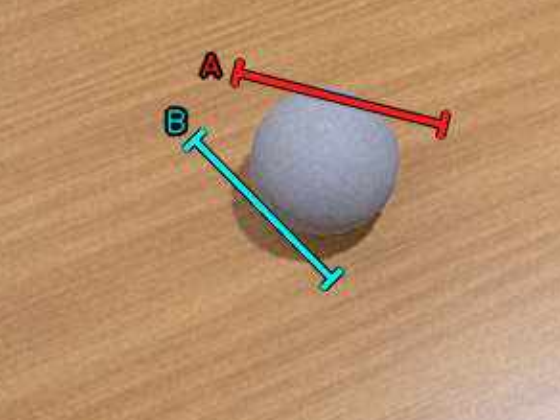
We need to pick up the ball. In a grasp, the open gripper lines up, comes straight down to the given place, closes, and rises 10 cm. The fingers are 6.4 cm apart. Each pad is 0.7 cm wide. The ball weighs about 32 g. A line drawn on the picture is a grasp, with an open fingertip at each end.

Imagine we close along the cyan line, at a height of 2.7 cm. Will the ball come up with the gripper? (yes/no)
no
